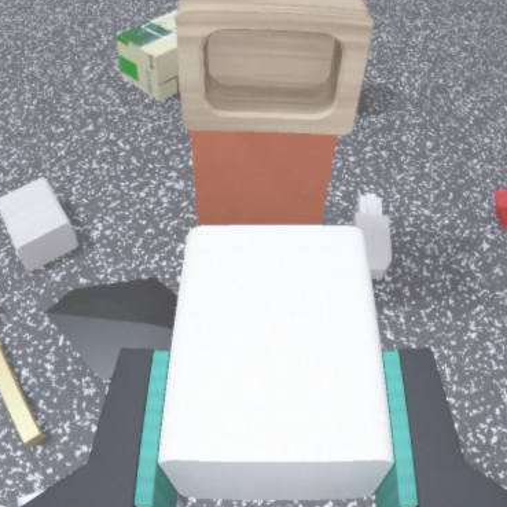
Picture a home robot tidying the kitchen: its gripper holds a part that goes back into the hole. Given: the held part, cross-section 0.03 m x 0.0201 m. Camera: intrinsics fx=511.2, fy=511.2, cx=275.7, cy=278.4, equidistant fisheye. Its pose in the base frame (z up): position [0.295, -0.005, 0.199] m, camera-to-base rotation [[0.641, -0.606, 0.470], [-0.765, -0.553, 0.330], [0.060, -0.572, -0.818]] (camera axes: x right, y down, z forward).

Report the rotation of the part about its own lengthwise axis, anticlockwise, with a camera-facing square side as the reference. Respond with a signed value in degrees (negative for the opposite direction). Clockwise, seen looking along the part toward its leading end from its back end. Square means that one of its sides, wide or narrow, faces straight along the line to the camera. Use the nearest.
0

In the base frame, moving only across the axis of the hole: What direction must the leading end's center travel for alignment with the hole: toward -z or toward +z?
-z

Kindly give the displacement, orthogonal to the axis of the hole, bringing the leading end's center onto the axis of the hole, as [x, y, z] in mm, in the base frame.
[0.1, -0.1, -0.8]

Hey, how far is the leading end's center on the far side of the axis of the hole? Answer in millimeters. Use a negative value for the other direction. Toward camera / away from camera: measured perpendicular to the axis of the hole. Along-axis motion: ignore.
-0.8

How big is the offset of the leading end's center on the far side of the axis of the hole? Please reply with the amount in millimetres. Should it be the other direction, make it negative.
-0.8

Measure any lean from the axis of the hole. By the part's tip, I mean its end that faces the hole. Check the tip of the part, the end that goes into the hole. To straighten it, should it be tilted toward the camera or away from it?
Toward the camera

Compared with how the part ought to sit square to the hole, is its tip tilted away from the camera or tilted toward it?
Away from the camera

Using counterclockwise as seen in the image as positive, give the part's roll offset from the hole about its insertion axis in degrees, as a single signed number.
3

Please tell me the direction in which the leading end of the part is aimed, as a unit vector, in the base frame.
[0.77, 0.64, -0.07]

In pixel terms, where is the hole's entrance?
(271, 76)

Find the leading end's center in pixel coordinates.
(276, 264)

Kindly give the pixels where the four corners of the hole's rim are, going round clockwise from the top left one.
(202, 32), (345, 38), (332, 117), (205, 113)

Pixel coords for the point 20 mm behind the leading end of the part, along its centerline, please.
(276, 362)

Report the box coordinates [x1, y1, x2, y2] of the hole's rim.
[202, 32, 345, 117]

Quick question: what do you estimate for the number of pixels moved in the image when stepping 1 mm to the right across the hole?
3.8

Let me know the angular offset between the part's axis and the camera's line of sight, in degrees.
50

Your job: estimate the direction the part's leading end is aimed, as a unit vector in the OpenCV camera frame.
[0.00, -0.78, 0.63]

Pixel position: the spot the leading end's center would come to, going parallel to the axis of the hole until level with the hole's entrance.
(271, 73)
